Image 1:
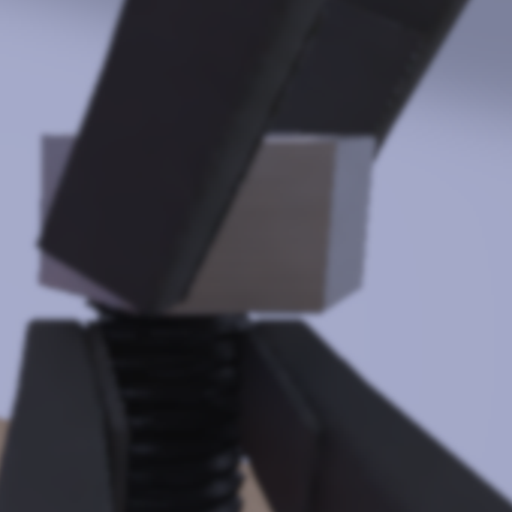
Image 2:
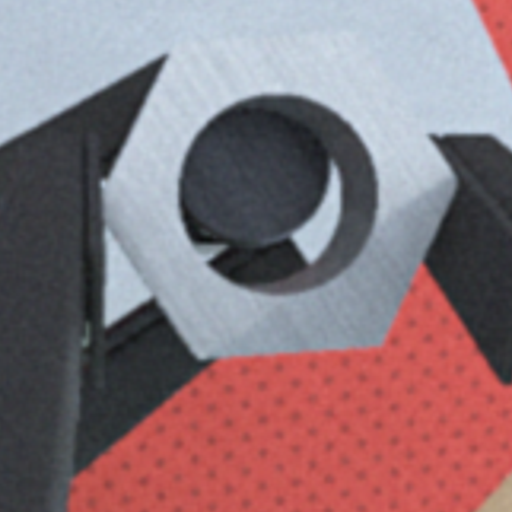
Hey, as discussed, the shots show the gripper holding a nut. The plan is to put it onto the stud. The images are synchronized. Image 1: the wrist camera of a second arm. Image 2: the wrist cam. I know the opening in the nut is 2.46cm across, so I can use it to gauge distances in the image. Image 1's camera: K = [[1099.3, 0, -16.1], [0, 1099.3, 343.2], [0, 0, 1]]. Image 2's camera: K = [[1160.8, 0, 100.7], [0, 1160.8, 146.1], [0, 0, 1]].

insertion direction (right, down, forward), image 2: [-0.03, 0.07, 1.00]
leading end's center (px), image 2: (253, 196)

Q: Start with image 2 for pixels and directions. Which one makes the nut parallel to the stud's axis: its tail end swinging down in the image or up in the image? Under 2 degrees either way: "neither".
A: neither

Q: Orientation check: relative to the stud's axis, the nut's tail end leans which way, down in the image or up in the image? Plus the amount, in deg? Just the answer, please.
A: 1 degree down
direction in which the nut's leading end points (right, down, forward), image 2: [-0.02, 0.06, 1.00]
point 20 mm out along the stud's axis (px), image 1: (173, 142)

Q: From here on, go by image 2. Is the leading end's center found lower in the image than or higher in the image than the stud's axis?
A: lower
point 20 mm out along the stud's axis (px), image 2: (276, 153)
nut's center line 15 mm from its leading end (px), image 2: (271, 194)
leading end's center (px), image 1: (200, 287)
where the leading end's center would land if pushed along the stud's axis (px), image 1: (200, 291)
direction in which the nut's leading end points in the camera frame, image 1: [-0.01, 0.98, 0.21]
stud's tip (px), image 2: (251, 163)
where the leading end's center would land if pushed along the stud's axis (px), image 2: (252, 196)
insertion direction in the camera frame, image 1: [0.00, 0.98, 0.20]
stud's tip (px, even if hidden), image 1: (168, 288)

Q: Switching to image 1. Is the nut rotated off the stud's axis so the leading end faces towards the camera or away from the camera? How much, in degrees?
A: 1 degree away
